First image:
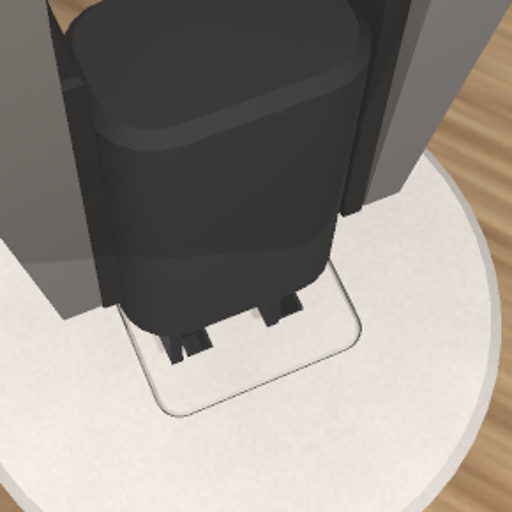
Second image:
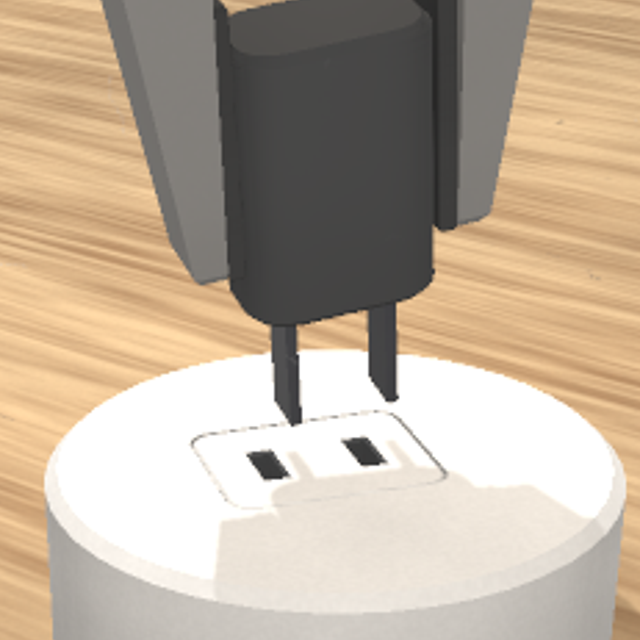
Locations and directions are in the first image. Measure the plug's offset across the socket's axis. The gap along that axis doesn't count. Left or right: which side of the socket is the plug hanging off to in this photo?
left
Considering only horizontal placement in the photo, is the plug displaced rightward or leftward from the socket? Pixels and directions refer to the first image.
It's displaced leftward.
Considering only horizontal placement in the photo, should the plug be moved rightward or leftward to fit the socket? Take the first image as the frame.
It should be moved rightward.
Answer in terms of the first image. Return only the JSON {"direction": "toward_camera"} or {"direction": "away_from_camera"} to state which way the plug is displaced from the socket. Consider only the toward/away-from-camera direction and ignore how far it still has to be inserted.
{"direction": "toward_camera"}
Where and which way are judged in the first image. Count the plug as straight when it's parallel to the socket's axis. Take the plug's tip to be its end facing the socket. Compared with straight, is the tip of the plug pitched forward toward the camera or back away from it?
The tip is pitched forward toward the camera.
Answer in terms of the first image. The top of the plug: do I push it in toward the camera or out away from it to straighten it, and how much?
In toward the camera, 8 degrees
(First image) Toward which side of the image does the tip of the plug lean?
Left
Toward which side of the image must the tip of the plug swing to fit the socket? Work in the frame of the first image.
Right
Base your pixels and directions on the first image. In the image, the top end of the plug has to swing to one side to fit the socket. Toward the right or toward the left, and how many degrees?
Toward the left, 4°
